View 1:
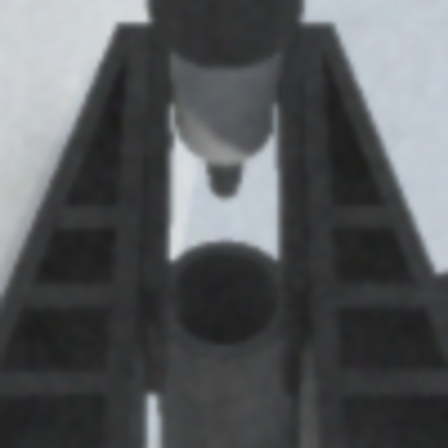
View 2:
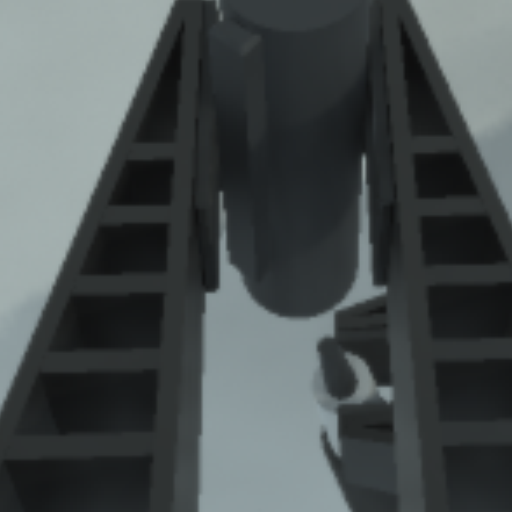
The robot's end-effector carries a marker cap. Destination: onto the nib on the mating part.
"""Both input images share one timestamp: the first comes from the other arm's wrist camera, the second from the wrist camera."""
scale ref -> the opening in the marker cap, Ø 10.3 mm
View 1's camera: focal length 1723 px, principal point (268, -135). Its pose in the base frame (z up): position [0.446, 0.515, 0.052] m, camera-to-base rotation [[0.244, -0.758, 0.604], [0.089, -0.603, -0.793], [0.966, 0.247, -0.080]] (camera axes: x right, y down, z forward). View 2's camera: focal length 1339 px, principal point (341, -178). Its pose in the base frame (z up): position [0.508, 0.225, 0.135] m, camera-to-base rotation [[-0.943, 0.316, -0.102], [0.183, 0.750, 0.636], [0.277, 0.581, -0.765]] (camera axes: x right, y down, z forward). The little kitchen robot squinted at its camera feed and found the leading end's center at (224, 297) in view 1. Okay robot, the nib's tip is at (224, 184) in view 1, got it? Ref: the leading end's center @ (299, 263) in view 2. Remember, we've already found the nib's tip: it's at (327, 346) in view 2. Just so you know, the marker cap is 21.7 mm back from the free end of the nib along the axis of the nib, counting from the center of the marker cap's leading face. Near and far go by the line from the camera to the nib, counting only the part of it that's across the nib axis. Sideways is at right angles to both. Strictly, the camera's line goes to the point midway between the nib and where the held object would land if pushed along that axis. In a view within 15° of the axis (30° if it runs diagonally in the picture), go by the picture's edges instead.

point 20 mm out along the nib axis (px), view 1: (224, 285)
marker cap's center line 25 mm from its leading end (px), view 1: (223, 436)
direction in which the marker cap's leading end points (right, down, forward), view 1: [0.02, -0.75, -0.66]
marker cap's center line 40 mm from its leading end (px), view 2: (295, 53)
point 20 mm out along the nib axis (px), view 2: (297, 270)
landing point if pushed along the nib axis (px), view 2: (331, 346)
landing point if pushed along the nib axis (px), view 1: (225, 189)
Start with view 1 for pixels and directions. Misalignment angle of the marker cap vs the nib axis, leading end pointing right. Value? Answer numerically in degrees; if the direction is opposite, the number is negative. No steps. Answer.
0
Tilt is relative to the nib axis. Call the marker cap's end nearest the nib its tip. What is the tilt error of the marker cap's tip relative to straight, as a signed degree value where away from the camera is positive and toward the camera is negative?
+10°
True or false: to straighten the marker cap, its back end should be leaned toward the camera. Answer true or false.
false
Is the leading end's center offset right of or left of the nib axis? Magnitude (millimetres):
0 mm
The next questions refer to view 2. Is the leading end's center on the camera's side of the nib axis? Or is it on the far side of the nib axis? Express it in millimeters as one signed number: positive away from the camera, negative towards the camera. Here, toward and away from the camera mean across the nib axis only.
0
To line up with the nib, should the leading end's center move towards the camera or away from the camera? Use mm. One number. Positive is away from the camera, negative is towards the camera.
0
